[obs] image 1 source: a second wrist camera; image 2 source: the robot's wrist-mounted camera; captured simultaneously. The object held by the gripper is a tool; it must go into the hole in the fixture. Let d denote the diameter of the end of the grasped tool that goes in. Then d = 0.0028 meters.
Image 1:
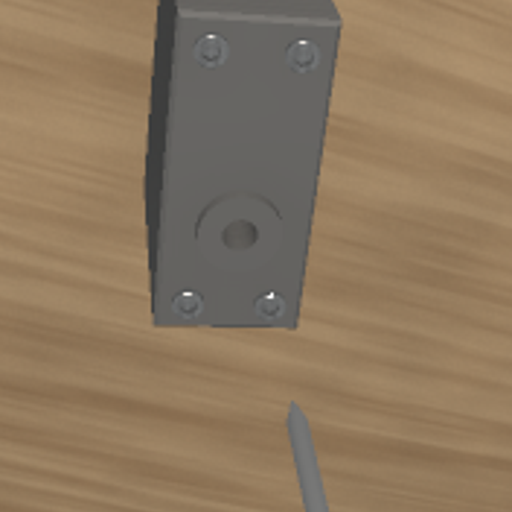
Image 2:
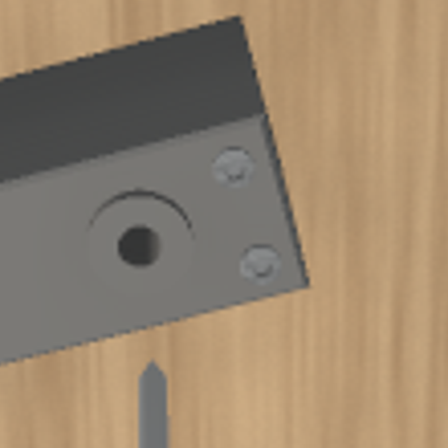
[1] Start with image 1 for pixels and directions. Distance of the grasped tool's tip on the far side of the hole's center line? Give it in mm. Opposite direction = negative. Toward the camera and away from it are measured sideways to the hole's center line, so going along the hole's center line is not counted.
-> 3.1

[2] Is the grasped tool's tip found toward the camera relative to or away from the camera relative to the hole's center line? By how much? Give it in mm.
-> away, 3.1 mm
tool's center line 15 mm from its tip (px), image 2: (153, 433)
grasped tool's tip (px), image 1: (292, 401)
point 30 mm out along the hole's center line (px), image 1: (261, 345)

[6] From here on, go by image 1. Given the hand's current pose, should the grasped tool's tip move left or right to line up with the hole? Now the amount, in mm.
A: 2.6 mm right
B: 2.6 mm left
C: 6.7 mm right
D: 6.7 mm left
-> B

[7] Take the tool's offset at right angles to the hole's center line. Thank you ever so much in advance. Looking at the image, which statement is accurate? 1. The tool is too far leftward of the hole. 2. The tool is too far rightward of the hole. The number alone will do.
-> 2
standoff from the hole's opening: 39.6 mm
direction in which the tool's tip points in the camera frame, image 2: [0.01, -0.26, 0.96]
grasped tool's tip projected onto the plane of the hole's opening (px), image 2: (149, 219)
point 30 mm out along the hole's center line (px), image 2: (140, 353)
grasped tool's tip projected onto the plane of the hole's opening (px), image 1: (259, 248)
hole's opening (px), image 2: (139, 246)

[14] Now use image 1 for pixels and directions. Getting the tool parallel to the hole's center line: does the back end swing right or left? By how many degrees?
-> 0°
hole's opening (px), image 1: (240, 235)
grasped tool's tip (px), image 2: (152, 361)

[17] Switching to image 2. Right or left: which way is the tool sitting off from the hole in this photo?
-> right

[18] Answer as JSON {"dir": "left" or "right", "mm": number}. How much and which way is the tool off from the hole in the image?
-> {"dir": "right", "mm": 1.3}

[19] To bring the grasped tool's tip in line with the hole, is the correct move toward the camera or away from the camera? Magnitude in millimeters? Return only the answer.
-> away, 3.8 mm

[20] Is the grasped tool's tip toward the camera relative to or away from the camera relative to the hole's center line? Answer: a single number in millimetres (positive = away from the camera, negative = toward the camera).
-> -3.8
